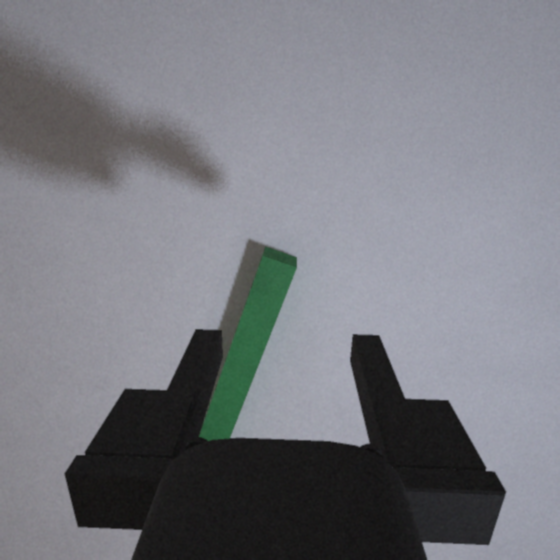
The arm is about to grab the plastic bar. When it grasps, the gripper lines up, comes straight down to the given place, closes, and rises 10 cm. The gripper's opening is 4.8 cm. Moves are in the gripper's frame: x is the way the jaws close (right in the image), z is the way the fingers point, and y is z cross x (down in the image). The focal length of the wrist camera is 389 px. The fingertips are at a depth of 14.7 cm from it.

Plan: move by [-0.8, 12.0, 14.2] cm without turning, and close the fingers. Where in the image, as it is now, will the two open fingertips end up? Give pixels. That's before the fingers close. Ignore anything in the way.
[247, 378] and [305, 380]

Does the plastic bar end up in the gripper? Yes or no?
No

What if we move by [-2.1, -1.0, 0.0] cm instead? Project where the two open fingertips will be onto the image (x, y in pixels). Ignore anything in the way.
[164, 315] and [294, 319]

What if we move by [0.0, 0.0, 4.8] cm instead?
[239, 291] and [337, 293]

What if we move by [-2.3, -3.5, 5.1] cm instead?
[190, 217] and [292, 220]

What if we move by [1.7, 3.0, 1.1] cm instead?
[269, 388] and [381, 392]

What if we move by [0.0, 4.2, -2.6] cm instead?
[215, 479] and [350, 485]

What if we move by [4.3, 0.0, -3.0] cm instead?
[347, 396] and [506, 402]

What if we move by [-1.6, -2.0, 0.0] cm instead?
[177, 291] and [311, 295]

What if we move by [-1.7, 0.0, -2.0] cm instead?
[162, 370] and [306, 375]
